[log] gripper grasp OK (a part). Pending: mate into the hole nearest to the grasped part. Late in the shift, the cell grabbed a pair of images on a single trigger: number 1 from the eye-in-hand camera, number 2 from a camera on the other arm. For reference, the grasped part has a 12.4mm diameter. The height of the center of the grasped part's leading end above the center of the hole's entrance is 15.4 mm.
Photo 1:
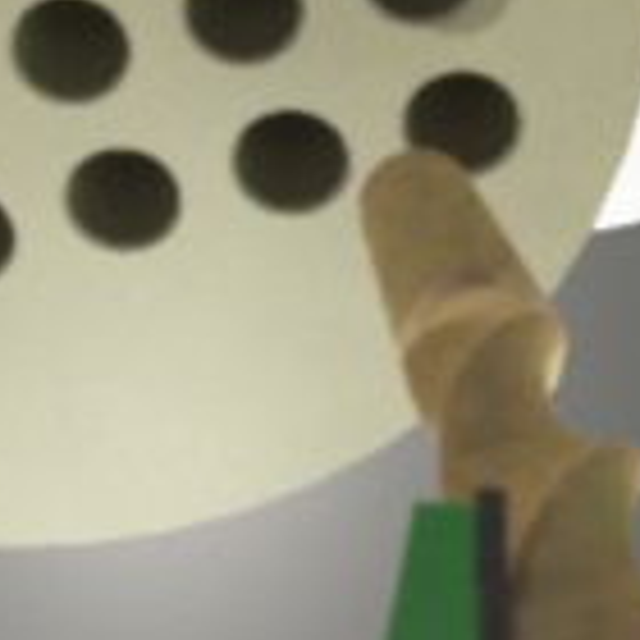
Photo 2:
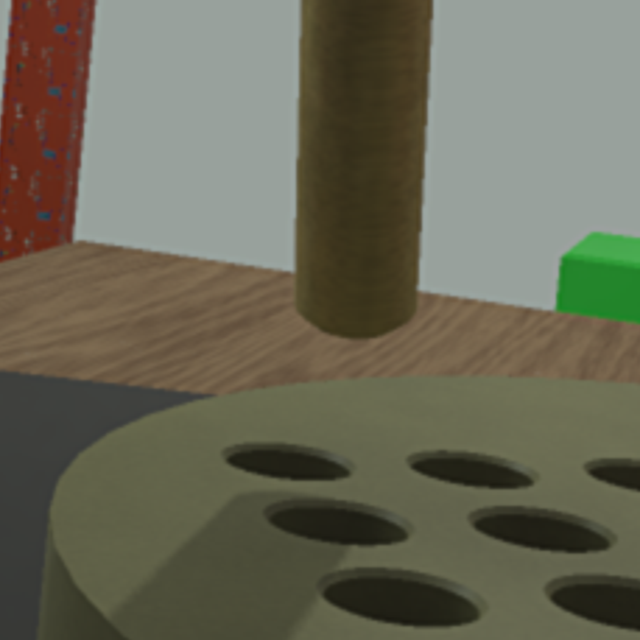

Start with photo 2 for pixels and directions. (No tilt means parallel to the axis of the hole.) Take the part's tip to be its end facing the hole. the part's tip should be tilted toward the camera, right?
yes

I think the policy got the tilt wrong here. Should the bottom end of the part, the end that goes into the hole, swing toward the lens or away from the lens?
toward

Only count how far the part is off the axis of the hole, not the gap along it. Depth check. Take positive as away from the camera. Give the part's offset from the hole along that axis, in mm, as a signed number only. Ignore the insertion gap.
+1

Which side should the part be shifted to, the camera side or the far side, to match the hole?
The camera side, 1 mm.

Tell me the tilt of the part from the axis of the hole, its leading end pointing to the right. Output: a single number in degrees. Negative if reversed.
3

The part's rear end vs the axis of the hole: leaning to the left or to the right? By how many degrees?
3° left
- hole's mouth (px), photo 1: (461, 124)
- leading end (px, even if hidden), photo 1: (416, 206)
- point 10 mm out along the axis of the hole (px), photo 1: (465, 171)
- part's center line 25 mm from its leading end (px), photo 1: (439, 257)
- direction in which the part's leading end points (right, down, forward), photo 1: [-0.06, -0.02, 1.00]
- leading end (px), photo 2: (354, 312)
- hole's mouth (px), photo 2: (288, 461)
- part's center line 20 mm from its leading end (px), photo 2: (361, 133)
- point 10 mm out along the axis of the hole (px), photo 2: (298, 362)
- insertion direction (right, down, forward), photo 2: [-0.10, 0.99, 0.03]
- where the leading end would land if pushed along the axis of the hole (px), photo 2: (339, 464)
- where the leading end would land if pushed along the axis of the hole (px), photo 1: (414, 131)
